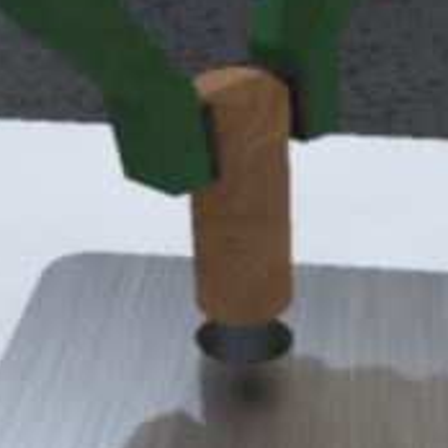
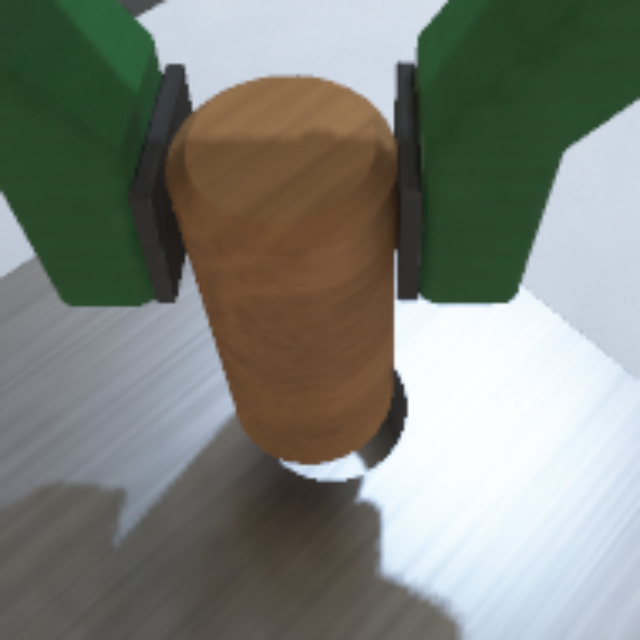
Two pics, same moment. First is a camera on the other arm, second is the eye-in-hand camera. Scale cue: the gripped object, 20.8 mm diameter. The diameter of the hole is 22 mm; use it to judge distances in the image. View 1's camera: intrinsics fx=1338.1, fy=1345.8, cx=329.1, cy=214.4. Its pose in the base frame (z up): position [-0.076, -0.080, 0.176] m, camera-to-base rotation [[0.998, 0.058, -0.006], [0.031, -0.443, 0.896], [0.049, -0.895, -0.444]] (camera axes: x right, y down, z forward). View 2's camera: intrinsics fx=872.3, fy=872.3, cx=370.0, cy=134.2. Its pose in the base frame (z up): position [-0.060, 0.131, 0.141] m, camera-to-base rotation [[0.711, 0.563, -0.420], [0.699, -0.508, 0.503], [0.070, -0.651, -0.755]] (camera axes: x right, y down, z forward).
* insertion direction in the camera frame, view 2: [-0.07, 0.65, 0.76]
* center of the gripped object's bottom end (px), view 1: (244, 305)
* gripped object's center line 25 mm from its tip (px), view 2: (301, 295)
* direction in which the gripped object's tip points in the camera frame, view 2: [0.01, 0.65, 0.76]
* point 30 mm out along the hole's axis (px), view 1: (247, 215)
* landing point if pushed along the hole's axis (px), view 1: (243, 347)
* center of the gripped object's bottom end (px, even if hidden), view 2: (314, 391)
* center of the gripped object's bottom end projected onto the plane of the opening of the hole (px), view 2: (312, 423)

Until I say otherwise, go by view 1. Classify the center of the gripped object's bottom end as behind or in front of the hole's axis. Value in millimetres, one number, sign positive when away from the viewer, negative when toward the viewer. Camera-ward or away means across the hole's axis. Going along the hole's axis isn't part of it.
-4

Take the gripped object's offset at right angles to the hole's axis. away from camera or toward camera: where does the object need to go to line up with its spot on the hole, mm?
away from camera, 4 mm
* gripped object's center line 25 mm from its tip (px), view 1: (240, 202)

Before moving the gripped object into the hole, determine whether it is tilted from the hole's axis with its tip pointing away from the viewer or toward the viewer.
away

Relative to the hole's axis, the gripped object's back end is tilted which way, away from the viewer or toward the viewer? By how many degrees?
toward, 3 deg
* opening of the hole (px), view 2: (331, 403)
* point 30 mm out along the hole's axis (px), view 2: (341, 296)
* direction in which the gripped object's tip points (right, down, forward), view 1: [0.01, 0.87, 0.49]
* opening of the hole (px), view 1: (244, 337)

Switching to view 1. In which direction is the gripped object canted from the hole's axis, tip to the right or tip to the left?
right

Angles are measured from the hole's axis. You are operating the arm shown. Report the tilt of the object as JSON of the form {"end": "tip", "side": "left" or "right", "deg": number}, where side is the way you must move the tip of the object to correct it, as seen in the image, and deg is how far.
{"end": "tip", "side": "left", "deg": 3}

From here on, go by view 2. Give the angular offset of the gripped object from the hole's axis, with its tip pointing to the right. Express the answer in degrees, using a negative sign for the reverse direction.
4

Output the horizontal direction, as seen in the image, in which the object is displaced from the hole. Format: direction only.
left

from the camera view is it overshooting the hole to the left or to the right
to the left
